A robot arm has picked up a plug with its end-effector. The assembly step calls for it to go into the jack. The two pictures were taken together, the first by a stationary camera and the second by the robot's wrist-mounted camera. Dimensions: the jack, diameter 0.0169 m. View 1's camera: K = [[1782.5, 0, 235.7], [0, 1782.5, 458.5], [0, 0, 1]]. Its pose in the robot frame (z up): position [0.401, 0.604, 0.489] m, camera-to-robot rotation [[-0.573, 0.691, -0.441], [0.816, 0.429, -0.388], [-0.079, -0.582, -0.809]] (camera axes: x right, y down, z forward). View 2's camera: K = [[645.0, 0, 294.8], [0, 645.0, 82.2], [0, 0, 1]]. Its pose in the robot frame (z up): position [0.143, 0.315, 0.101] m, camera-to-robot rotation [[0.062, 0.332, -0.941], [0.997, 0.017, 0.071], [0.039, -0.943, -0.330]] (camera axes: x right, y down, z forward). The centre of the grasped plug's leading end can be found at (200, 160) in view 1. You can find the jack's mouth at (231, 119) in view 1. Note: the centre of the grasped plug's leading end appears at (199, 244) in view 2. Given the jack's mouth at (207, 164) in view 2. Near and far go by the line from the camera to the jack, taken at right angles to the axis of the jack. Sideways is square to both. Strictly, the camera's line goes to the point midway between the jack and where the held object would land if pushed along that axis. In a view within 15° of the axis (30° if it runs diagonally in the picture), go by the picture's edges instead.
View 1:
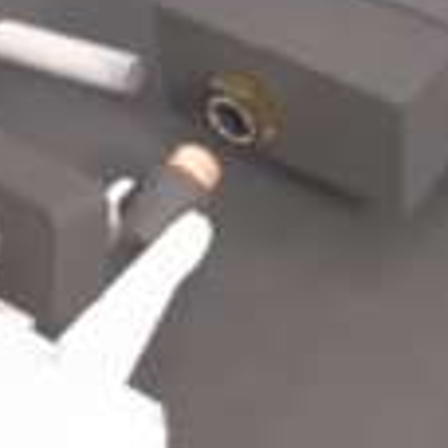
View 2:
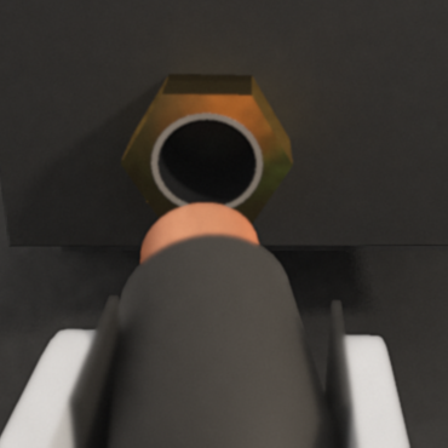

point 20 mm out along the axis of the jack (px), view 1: (198, 154)
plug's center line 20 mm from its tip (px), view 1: (173, 198)
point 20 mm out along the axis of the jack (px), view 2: (198, 227)
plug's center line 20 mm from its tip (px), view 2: (210, 340)
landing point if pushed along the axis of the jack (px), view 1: (232, 126)

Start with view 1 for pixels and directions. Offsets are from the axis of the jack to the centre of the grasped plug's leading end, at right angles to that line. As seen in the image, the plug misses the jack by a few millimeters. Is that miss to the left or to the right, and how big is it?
To the right, 2.0 mm

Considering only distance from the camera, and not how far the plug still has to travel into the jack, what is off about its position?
It is too far from the camera

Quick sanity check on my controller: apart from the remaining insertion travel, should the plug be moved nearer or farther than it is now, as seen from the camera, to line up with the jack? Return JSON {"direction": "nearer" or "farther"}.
{"direction": "nearer"}

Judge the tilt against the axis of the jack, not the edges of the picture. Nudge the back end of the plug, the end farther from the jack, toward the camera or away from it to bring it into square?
Away from it

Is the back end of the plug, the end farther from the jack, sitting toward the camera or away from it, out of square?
Toward the camera
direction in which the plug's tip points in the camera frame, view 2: [-0.20, -0.33, 0.92]

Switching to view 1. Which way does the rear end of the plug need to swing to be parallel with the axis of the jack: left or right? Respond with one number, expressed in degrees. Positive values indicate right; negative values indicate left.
-7

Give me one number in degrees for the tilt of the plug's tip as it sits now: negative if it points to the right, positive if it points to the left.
+7°
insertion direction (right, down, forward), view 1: [0.57, -0.69, 0.44]
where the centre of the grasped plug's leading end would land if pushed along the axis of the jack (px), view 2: (208, 181)
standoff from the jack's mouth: 19.2 mm

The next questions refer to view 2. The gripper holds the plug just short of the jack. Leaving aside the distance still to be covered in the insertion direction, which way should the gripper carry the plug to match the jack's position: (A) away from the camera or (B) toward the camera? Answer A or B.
B
